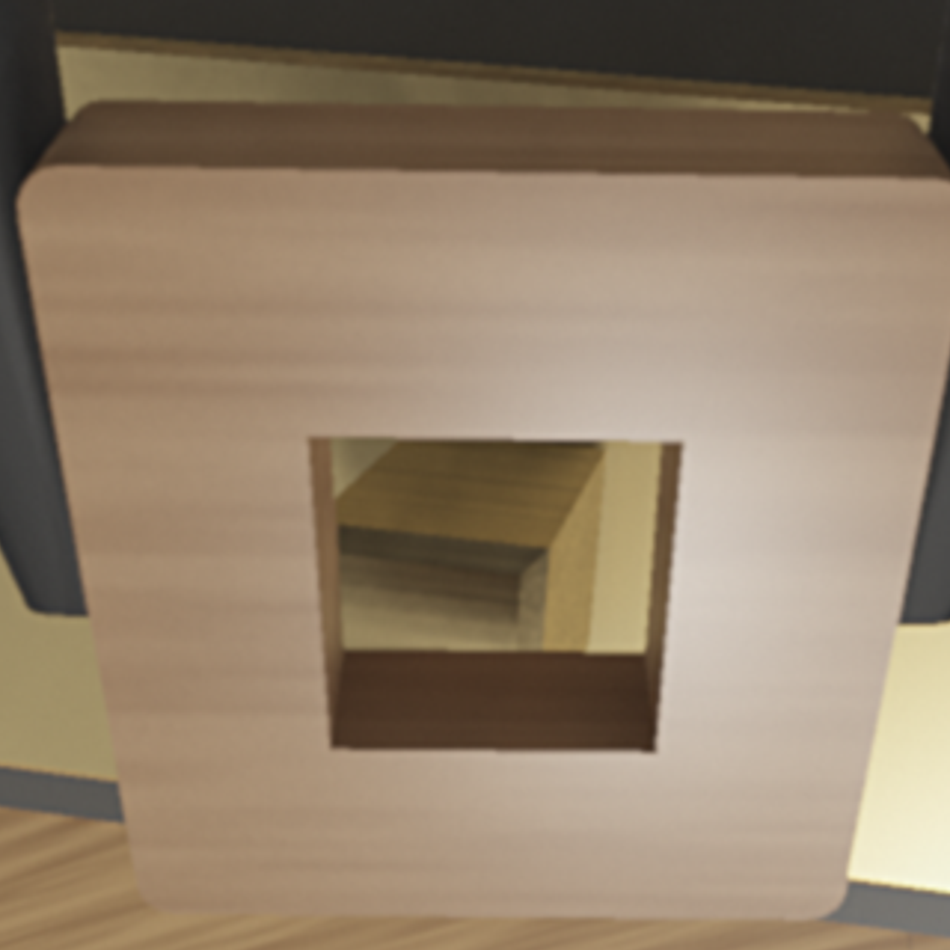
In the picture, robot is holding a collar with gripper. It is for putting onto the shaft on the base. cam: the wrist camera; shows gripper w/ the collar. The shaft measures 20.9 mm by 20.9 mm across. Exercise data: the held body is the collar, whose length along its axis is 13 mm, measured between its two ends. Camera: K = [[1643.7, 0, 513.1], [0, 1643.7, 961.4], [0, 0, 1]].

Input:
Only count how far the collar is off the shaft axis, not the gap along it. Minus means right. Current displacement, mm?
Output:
-10.4 mm
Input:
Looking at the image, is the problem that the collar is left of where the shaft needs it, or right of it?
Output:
It's right of it.
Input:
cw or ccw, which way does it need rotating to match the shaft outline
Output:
cw
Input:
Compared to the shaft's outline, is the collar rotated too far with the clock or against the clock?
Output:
against
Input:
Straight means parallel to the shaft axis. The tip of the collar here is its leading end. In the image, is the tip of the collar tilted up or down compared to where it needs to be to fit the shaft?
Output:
up
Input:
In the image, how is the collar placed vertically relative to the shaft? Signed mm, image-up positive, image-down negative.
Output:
+18.1 mm
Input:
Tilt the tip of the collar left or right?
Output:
Right
